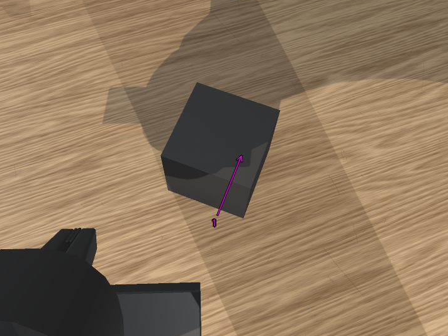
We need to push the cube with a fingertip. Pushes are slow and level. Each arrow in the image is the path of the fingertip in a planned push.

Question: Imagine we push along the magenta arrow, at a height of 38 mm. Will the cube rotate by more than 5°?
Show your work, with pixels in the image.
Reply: The push goes from (217, 215) to (241, 156).
In the image, it goes mostly up.
The center of mass is at (220, 152). Projected to the push's height, it's at (221, 148).
The push's line passes right of the center of mass.
Pushing up, right of the center of mass, turns it counterclockwise.
Answer: Yes.
